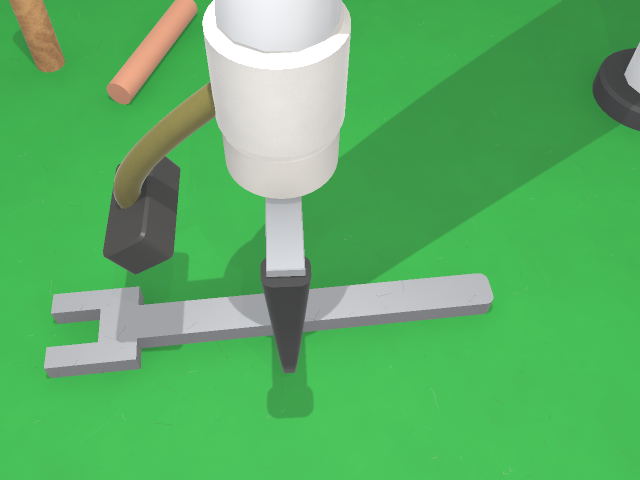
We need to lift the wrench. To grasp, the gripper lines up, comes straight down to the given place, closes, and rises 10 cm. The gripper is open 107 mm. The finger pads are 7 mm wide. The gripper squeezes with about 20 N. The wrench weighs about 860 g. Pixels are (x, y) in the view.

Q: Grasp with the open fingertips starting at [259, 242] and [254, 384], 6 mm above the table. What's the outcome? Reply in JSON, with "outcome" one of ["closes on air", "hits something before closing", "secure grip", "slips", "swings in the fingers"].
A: {"outcome": "secure grip"}
